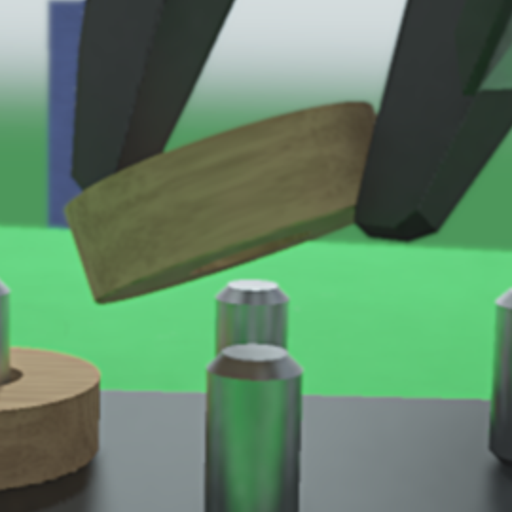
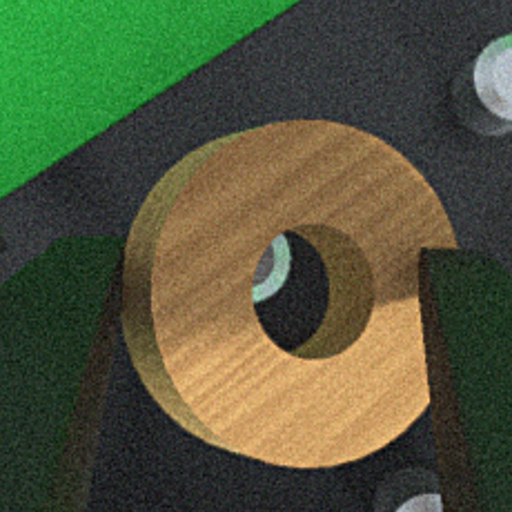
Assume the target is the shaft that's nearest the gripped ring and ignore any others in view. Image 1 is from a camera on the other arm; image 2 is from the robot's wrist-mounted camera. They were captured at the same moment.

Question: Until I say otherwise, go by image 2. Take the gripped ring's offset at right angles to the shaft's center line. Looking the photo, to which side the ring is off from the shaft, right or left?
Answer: Right
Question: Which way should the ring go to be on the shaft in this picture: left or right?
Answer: left
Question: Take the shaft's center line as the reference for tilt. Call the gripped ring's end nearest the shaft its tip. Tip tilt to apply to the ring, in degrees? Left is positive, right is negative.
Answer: -23.9°
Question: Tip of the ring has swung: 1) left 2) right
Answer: 1
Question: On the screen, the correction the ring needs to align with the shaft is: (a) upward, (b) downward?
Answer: (a) upward
